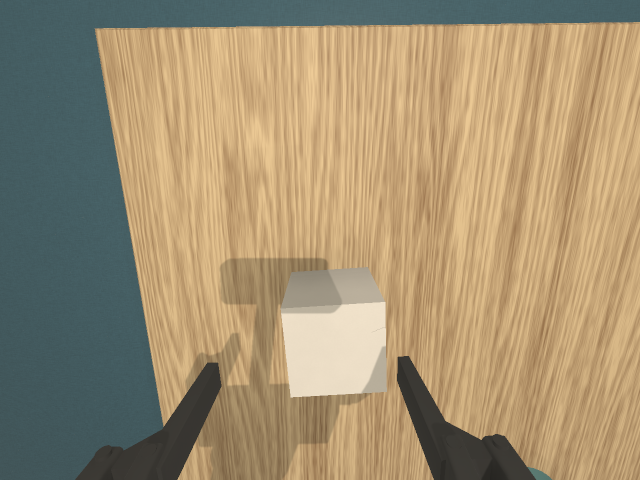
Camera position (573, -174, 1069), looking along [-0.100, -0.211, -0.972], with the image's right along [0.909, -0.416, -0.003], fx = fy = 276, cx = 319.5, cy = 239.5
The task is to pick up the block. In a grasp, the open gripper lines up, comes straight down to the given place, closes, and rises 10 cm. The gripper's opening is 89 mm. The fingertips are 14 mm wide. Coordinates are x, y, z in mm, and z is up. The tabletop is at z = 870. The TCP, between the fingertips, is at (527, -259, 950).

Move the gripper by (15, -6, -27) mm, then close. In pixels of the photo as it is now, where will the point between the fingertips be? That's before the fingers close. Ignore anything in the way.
(337, 338)

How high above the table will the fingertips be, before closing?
52 mm

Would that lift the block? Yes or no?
Yes

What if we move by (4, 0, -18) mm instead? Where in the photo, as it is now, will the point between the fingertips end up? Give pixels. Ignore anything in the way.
(316, 347)

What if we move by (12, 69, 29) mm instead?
(250, 258)

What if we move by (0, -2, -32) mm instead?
(311, 337)
